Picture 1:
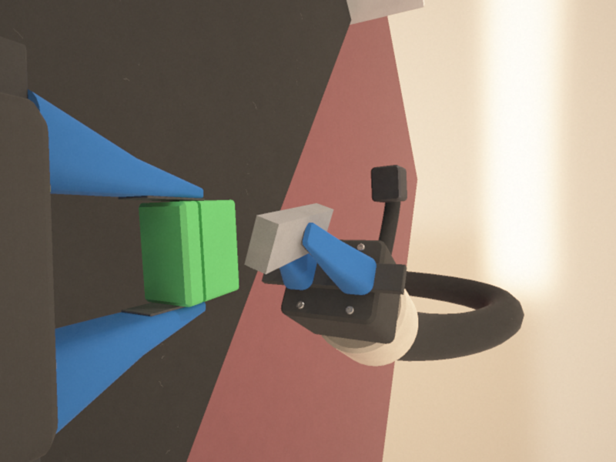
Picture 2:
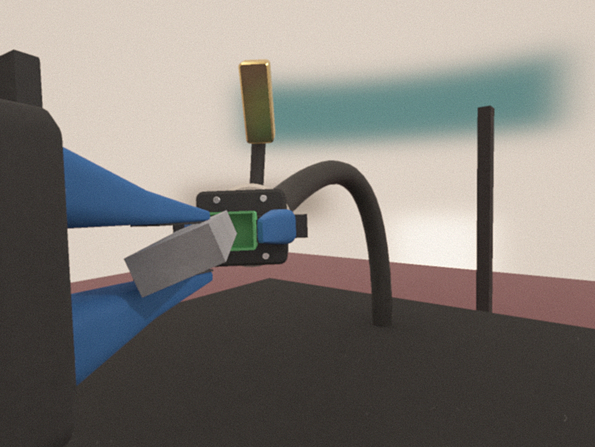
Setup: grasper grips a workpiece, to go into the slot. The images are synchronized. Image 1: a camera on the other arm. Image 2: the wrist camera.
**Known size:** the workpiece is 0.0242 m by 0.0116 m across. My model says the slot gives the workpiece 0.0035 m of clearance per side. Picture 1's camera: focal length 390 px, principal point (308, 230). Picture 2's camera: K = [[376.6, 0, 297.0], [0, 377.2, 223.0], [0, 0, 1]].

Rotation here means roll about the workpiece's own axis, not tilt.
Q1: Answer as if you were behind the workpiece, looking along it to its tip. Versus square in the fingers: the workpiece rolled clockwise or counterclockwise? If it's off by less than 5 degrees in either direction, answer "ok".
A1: Counterclockwise

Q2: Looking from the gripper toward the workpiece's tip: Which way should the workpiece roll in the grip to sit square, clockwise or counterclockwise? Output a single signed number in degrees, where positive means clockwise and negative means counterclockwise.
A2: 20.7

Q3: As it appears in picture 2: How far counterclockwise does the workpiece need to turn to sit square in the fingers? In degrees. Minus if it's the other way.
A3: -20.7

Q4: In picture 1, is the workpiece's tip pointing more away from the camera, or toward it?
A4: Toward

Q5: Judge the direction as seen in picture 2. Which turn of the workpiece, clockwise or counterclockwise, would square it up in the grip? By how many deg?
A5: Clockwise, 20.7 degrees
